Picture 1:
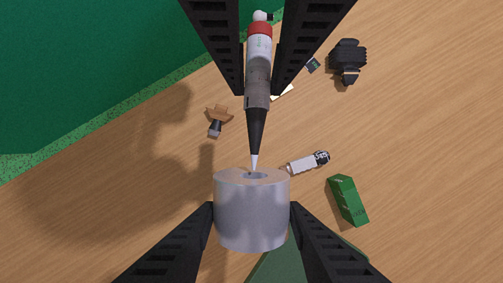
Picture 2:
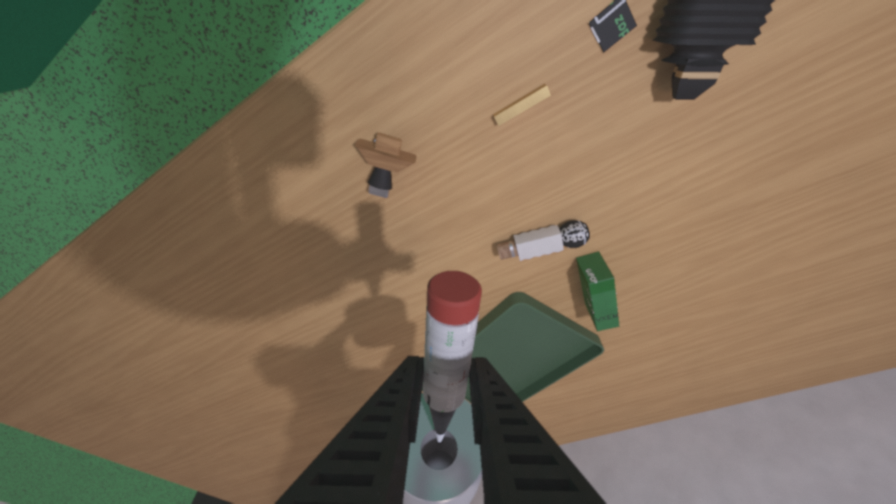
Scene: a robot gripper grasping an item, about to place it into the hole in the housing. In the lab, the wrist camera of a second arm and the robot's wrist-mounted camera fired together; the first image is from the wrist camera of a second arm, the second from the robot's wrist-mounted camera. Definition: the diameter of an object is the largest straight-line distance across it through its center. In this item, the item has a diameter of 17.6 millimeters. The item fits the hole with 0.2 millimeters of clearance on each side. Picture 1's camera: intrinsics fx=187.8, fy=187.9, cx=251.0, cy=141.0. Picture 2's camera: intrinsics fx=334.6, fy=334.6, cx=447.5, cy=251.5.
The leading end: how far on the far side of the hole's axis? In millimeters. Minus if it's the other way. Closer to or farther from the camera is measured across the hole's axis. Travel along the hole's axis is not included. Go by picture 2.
3

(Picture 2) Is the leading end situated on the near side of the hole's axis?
No

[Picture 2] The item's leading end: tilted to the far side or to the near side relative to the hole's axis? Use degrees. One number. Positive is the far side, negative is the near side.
-8.0

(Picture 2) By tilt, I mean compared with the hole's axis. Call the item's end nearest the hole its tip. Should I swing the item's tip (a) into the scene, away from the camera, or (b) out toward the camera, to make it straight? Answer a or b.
a

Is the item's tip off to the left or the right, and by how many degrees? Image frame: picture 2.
The left, 3.2°

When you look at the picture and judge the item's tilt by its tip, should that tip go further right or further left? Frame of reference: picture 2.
The tip should go further right.
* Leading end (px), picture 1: (253, 170)
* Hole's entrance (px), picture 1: (253, 175)
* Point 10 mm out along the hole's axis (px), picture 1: (253, 159)
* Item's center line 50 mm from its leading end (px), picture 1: (256, 95)
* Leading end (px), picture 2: (439, 440)
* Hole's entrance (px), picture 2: (439, 448)
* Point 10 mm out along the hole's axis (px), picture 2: (438, 441)
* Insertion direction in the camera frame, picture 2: [-0.01, 0.74, 0.68]
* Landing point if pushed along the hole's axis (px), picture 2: (439, 442)
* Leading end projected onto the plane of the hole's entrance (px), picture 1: (253, 174)

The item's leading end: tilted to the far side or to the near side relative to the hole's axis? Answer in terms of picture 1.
Near side
